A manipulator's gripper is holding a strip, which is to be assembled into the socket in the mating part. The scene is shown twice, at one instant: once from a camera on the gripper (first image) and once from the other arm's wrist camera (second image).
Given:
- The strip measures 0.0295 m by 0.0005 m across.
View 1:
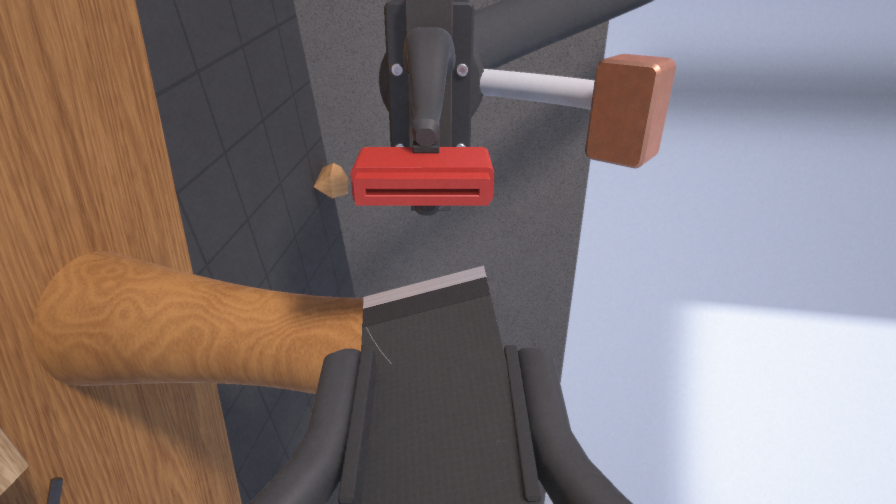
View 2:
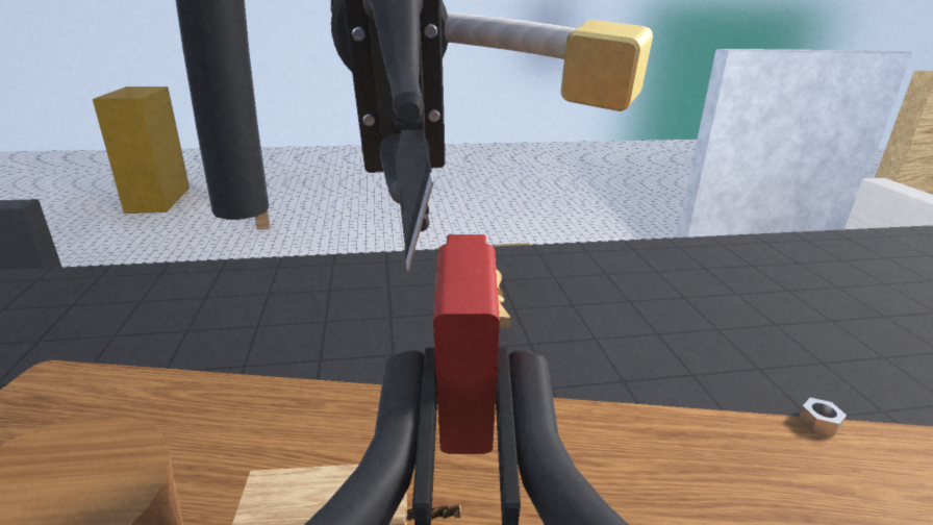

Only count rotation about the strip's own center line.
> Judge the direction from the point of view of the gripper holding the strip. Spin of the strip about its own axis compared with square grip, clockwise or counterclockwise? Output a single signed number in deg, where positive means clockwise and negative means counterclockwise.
-15
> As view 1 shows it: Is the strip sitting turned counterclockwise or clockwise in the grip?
counterclockwise
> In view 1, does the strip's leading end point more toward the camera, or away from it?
away
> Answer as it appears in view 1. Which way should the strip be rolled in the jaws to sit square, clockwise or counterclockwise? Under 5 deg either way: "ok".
clockwise
